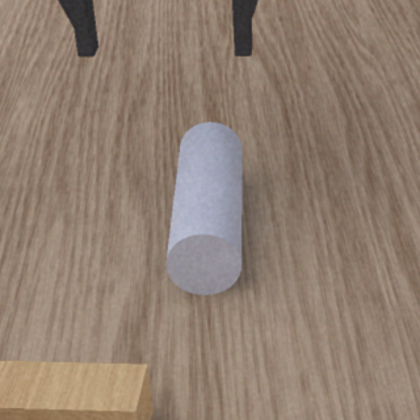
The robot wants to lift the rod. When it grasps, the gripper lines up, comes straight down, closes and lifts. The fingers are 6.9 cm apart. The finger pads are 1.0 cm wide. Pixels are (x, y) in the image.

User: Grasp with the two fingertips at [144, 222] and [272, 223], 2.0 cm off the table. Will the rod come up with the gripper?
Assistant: Yes.
